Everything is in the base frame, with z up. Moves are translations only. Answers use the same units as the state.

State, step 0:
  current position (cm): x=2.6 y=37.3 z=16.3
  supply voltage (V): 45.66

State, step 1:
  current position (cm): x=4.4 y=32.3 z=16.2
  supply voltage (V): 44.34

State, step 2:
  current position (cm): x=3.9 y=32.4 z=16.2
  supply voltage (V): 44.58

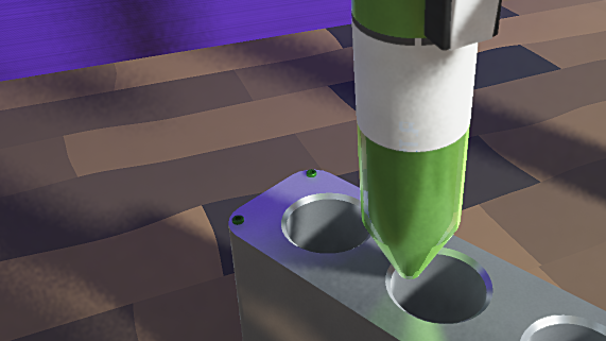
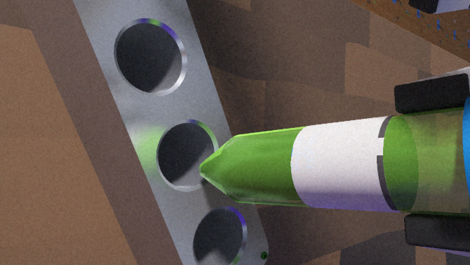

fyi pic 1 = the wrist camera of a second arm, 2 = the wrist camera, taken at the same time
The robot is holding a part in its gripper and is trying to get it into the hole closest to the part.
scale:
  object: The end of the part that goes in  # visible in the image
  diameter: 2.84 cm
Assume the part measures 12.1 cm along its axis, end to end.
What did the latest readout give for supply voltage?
44.58 V
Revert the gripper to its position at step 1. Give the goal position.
x=4.4 y=32.3 z=16.2
